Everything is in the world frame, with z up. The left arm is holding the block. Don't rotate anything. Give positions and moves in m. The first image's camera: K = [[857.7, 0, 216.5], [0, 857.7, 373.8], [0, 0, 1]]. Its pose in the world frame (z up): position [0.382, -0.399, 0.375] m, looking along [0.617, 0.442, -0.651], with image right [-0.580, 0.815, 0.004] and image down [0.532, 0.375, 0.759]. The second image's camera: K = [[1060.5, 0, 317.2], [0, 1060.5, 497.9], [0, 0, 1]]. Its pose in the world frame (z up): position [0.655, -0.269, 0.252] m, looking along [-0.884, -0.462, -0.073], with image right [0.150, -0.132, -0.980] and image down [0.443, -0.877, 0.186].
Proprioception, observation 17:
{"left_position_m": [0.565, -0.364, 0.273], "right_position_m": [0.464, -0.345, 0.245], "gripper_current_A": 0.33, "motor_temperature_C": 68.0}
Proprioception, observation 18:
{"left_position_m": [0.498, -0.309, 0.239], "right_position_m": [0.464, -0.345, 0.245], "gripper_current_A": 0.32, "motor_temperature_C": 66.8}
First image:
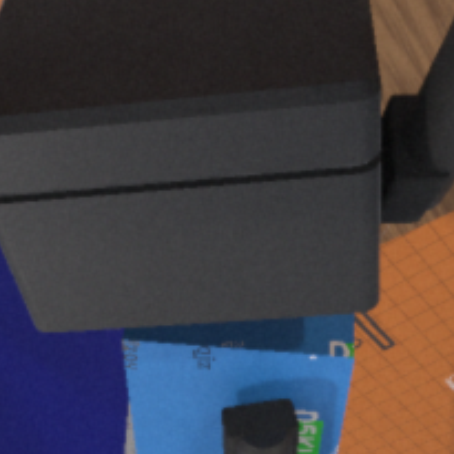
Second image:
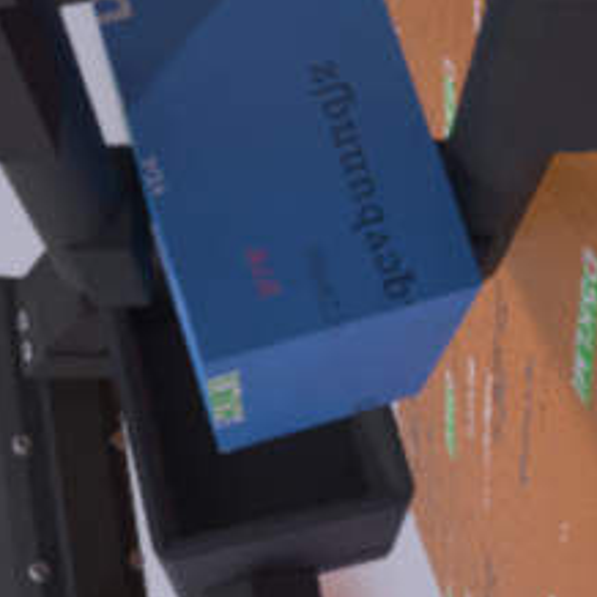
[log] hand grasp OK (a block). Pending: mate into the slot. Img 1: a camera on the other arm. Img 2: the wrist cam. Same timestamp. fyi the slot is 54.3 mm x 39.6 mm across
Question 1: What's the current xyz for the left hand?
[0.498, -0.309, 0.239]
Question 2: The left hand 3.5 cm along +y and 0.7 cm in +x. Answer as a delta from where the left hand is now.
[0.007, 0.035, 0.000]
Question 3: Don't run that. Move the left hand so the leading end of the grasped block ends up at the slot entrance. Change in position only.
[-0.014, -0.019, 0.007]
